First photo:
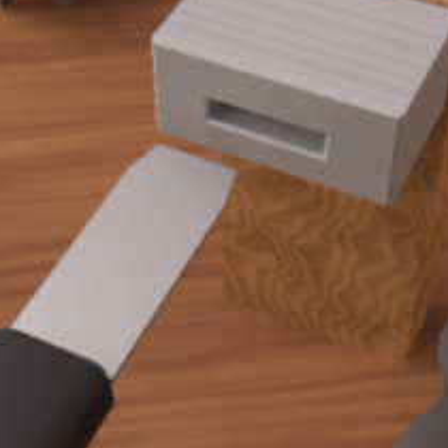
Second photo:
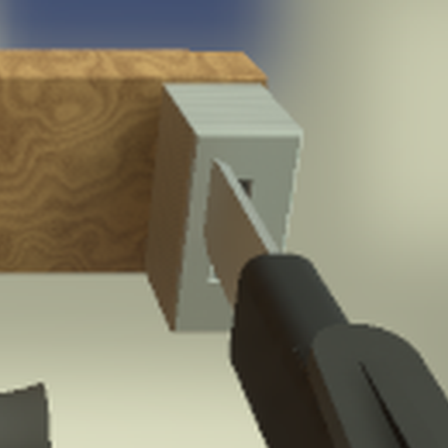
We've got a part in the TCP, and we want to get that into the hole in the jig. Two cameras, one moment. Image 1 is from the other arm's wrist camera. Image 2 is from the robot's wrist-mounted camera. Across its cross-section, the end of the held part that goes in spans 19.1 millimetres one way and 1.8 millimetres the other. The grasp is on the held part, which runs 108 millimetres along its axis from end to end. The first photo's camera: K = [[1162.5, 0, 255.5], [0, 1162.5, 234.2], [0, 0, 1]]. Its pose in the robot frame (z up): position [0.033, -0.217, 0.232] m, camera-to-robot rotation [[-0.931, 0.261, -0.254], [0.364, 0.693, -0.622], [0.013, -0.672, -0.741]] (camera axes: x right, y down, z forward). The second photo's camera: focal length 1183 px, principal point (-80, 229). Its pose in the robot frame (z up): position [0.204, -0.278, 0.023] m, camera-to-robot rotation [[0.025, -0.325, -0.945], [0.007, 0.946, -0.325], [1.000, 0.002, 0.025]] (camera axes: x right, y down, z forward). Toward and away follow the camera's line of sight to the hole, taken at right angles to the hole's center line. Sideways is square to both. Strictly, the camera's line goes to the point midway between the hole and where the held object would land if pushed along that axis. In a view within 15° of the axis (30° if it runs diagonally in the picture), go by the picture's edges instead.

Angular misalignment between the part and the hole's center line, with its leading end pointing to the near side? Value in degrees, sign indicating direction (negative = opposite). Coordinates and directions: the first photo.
+3

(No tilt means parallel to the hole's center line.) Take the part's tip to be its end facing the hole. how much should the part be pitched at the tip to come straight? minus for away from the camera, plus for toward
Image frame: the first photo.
-3°

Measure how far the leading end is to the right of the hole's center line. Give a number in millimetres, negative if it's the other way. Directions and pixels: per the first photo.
-6.8

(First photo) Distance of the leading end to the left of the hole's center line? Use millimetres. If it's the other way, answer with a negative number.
+6.8

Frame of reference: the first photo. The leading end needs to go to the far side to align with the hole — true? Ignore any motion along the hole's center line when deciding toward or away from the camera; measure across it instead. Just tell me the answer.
no

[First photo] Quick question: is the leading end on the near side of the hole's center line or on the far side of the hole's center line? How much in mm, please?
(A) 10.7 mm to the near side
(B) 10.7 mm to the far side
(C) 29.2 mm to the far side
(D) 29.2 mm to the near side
B
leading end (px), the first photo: (197, 159)
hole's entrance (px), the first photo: (264, 128)
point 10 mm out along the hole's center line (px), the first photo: (240, 164)
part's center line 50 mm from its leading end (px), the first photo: (49, 372)
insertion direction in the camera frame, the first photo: [0.42, -0.67, 0.62]
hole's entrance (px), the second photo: (230, 232)
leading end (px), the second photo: (209, 196)
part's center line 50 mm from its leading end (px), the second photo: (272, 316)
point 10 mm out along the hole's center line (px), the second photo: (243, 253)
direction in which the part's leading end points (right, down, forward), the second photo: [0.02, -0.41, 0.91]
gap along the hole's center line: 5.6 mm
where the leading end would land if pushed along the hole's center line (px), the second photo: (203, 185)
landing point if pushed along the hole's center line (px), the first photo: (211, 139)

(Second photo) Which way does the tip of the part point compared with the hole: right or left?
Right
